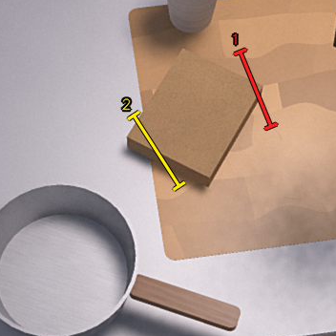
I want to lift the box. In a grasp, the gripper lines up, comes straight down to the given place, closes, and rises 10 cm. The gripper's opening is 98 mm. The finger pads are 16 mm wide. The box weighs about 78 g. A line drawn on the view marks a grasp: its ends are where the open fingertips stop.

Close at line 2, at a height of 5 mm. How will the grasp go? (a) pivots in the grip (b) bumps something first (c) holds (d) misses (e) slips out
e
